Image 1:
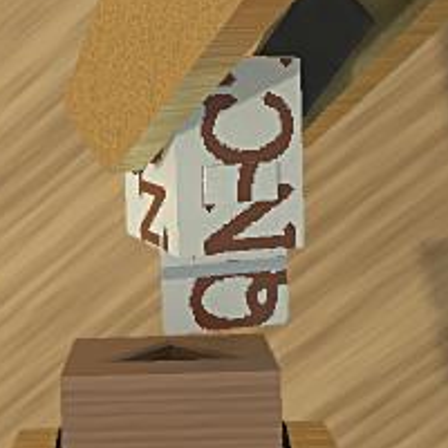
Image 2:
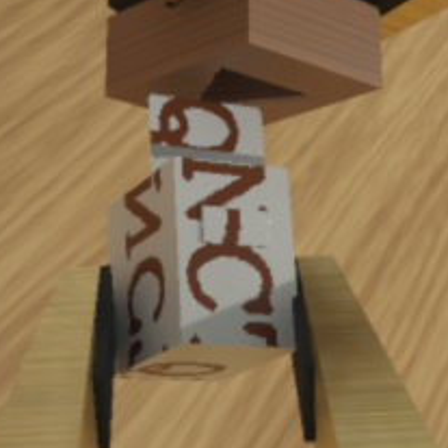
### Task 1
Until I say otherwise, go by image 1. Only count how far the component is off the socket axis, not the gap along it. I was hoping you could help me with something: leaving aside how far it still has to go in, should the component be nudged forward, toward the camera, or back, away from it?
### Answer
forward
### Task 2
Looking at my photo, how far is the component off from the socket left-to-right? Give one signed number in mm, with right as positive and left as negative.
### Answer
+5.4 mm
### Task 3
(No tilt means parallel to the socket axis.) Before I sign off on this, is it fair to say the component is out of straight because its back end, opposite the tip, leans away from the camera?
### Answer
No
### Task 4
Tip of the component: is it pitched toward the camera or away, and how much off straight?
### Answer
Away, 4°
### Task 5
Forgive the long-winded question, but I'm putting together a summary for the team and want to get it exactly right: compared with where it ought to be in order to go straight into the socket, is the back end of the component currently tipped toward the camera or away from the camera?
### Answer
Toward
